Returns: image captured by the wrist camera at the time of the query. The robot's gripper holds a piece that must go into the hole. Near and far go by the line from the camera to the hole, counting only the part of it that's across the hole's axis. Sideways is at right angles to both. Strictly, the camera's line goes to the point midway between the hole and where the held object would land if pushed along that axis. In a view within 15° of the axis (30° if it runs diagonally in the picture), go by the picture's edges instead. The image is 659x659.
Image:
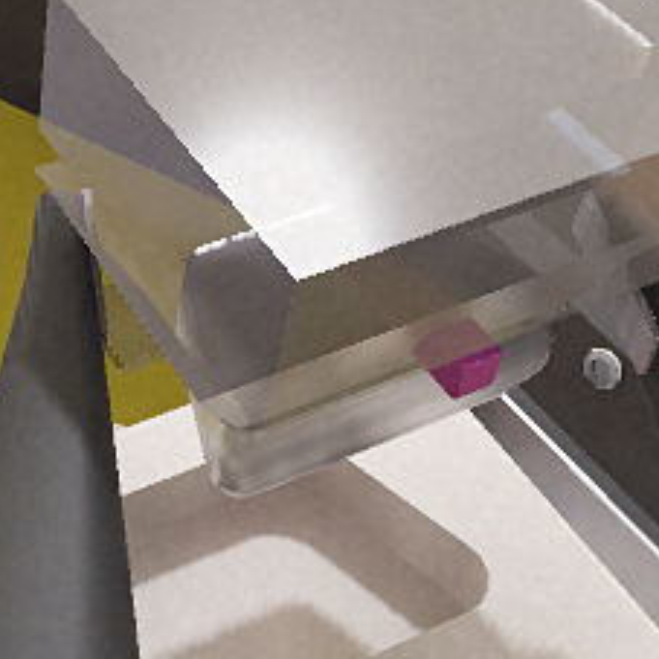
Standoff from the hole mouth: 15.1 mm
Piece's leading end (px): x=325, y=374
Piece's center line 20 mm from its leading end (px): x=366, y=208
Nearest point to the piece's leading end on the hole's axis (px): x=284, y=458
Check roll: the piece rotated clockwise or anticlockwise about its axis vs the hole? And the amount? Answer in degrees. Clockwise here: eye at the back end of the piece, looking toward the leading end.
0°
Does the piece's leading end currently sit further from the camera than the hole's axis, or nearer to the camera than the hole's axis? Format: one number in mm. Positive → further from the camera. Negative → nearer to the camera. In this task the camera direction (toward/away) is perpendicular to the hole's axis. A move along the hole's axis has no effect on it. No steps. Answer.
+9.7
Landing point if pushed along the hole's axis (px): x=298, y=481
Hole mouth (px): x=259, y=564
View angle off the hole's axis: 34°
